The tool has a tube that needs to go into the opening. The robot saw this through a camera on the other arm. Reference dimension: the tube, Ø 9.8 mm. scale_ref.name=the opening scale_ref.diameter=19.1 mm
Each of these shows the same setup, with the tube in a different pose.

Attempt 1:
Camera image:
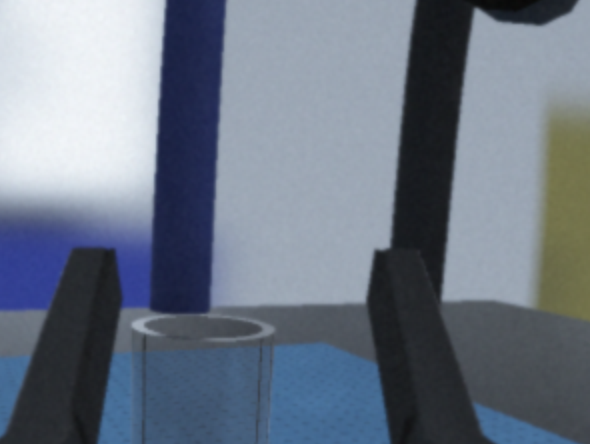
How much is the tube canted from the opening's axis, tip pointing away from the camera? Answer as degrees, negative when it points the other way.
0

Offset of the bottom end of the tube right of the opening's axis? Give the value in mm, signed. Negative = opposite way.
-3.9
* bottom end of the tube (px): [179, 309]
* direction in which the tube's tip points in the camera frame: [-0.05, 0.99, 0.14]
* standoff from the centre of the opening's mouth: 2.4 mm

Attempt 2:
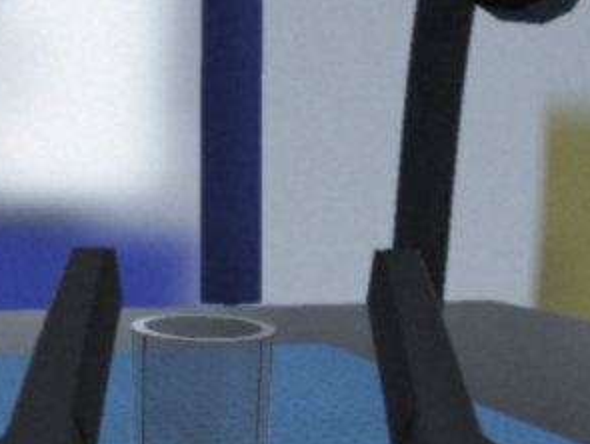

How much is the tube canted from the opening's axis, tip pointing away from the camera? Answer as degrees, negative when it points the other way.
-2

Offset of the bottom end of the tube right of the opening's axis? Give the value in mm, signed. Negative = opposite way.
4.2
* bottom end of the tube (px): [230, 301]
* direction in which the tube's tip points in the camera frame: [0.00, 1.00, 0.10]
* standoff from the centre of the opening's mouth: 4.3 mm

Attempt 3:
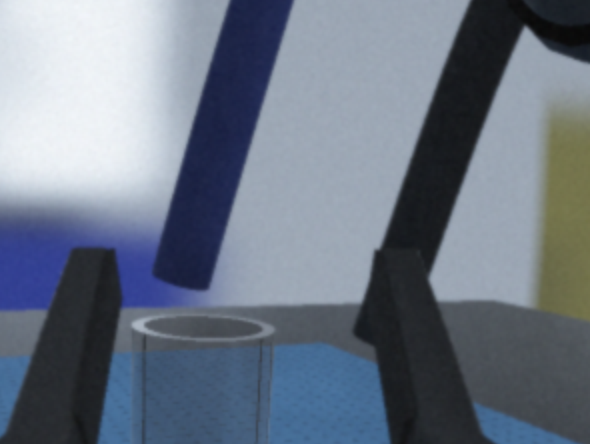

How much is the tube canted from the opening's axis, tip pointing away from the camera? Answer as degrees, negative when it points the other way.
6

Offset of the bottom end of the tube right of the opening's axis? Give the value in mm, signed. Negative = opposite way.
-3.9
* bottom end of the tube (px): [180, 280]
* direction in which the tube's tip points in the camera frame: [-0.28, 0.94, 0.21]
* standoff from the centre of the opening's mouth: 6.9 mm

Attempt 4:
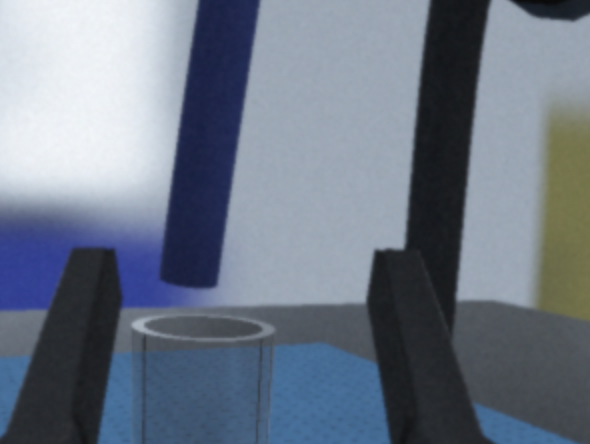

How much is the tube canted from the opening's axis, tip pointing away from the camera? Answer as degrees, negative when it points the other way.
5

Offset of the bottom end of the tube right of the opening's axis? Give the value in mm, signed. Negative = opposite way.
-2.7
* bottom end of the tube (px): [188, 281]
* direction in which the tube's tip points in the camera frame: [-0.15, 0.96, 0.22]
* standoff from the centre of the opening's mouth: 6.7 mm

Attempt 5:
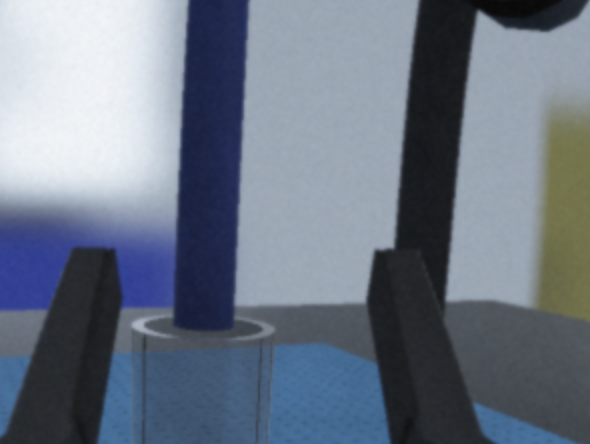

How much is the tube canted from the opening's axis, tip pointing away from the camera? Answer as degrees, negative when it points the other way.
0

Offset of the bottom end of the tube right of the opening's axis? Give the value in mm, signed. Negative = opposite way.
0.0
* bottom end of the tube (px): [203, 325]
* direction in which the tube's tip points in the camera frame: [-0.05, 0.99, 0.13]
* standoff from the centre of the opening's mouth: 0.2 mm

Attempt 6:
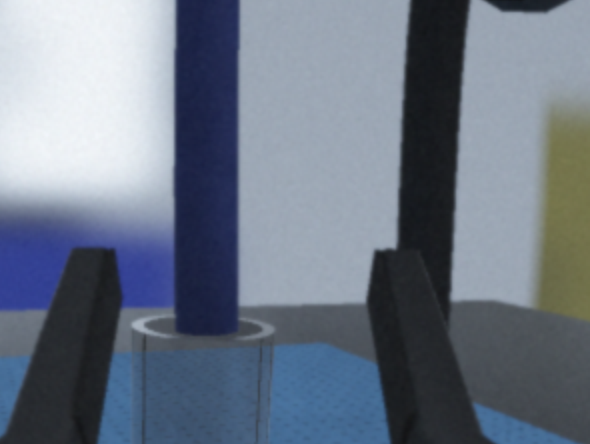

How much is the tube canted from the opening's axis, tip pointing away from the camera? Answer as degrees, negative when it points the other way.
0

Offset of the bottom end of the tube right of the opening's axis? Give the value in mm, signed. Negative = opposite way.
0.5
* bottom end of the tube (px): [206, 329]
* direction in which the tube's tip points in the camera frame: [0.00, 0.99, 0.14]
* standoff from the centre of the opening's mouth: 0.4 mm

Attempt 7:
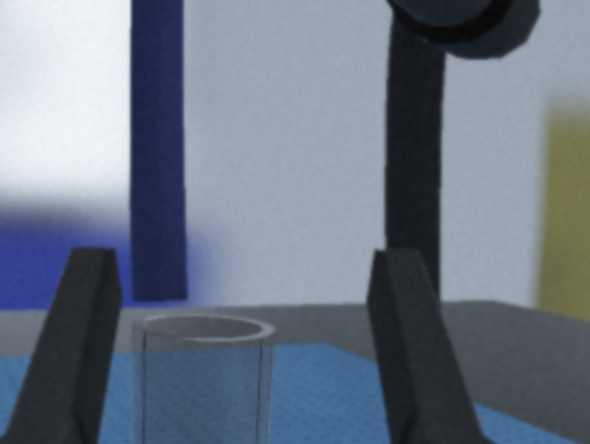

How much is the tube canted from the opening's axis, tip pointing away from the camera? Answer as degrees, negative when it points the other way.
-7

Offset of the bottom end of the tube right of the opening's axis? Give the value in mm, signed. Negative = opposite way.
-7.3
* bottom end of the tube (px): [159, 301]
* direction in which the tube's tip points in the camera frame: [0.03, 1.00, 0.01]
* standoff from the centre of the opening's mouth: 2.4 mm

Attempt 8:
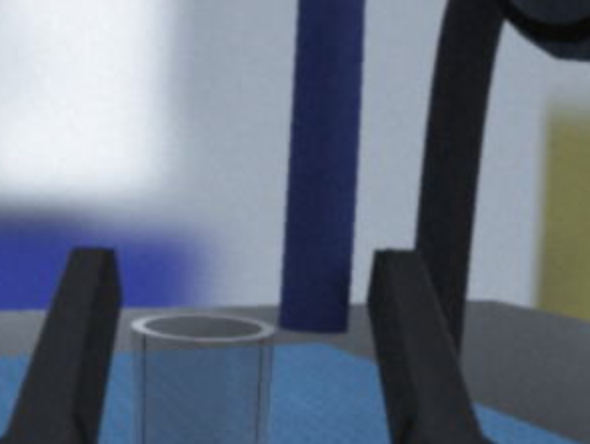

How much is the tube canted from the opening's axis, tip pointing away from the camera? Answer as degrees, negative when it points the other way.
-4

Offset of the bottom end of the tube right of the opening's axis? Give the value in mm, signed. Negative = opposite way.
16.3
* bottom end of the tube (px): [313, 329]
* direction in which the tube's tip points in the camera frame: [-0.06, 1.00, 0.06]
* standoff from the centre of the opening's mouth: 3.0 mm
